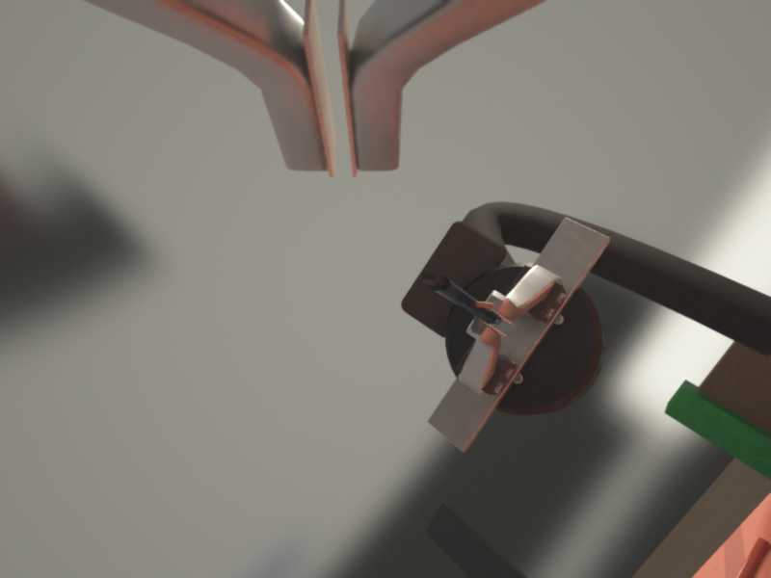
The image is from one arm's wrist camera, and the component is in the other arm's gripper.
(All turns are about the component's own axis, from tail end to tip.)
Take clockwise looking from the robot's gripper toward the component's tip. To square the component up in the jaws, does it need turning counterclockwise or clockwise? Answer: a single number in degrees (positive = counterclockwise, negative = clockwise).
24
